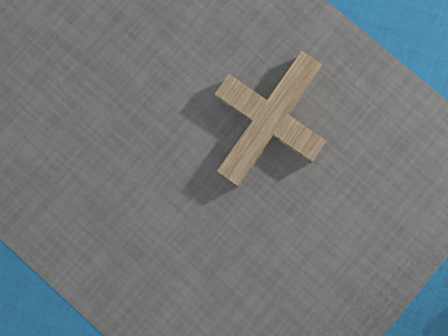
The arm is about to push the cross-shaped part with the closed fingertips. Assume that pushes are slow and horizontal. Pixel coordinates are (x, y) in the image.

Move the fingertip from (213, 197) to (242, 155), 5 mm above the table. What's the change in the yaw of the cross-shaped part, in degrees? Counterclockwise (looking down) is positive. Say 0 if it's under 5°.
0
